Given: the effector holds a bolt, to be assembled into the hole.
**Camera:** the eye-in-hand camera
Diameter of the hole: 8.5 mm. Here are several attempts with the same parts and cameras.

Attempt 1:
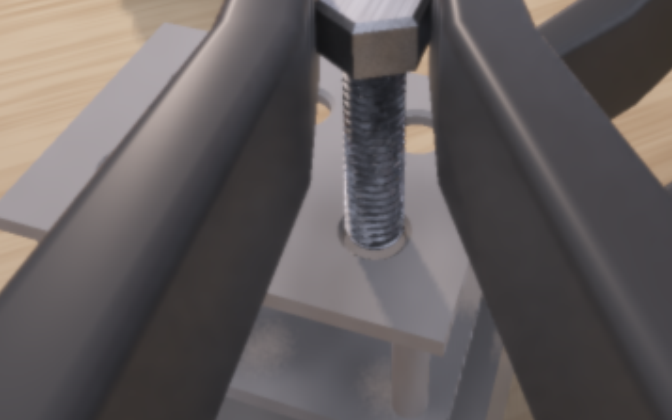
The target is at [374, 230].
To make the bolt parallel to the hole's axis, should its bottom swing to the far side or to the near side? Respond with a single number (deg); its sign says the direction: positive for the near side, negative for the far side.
0
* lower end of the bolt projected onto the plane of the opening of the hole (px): [374, 229]

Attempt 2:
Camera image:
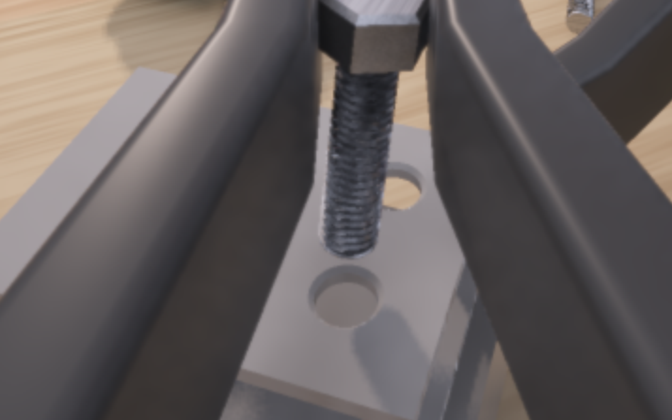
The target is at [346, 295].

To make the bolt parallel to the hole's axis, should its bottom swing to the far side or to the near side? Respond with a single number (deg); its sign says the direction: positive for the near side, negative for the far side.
-4
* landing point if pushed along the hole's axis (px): [348, 269]

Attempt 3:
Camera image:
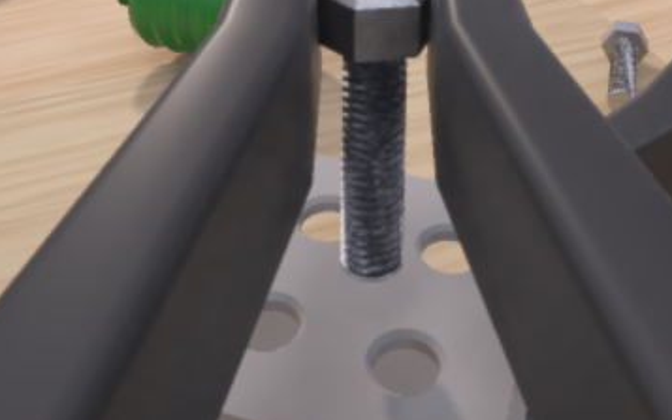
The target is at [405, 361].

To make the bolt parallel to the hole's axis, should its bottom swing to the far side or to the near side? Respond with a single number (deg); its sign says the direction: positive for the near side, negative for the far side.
-7
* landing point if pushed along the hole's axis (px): [371, 311]

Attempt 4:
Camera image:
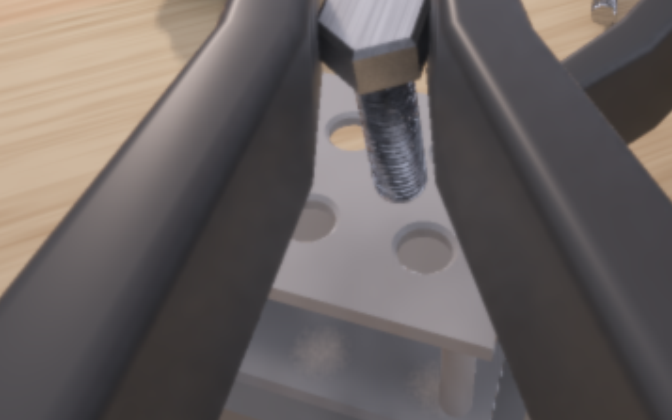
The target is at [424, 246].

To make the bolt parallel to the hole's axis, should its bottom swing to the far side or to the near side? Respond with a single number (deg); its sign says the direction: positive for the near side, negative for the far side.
+15
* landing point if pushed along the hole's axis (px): [399, 243]

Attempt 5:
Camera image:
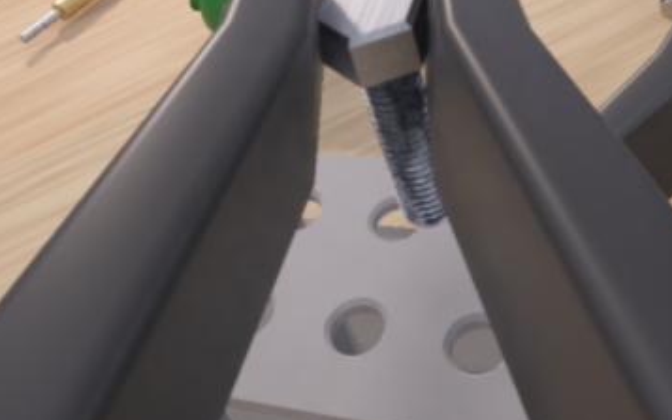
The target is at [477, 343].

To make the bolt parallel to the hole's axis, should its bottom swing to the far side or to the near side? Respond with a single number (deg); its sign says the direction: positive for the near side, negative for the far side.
+6
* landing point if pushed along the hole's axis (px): [456, 303]

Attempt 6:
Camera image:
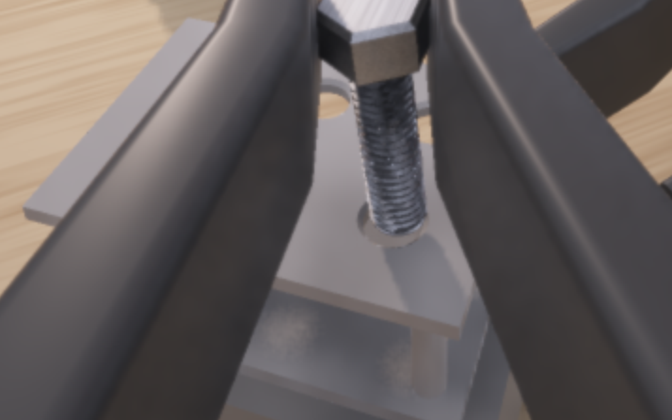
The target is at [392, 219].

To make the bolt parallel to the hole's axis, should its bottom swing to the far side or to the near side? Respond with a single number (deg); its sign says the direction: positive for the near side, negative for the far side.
+3
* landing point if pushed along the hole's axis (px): [399, 225]

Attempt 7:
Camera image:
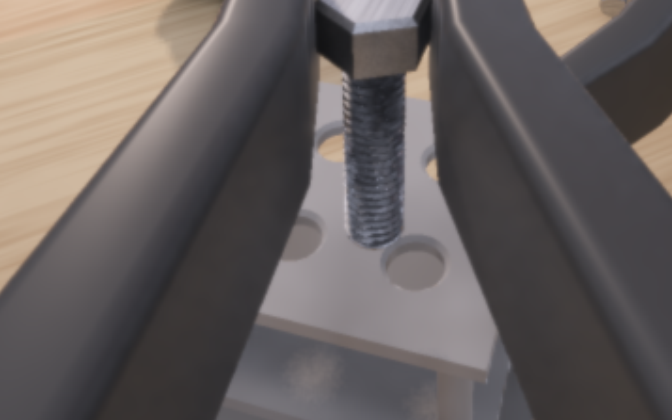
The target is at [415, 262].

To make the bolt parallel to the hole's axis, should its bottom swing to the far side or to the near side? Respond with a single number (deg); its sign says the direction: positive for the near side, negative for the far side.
0
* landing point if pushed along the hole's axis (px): [377, 276]

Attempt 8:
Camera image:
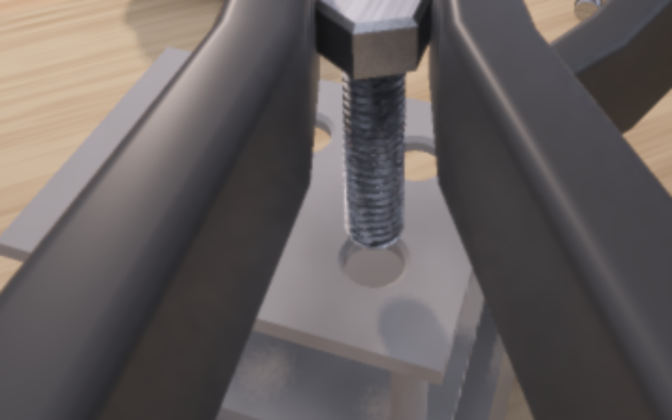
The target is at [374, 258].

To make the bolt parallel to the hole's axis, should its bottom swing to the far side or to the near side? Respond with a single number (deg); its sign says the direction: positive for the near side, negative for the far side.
0
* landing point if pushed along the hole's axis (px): [374, 258]
